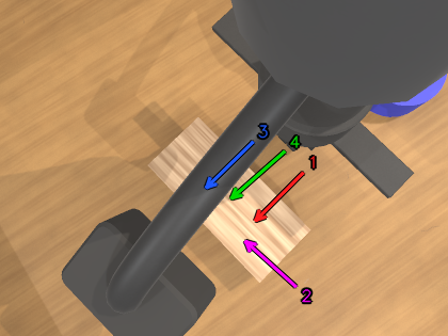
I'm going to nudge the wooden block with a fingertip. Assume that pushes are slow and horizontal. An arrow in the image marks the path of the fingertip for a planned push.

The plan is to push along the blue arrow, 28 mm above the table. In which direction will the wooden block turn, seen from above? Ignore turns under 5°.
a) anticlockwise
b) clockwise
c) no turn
a
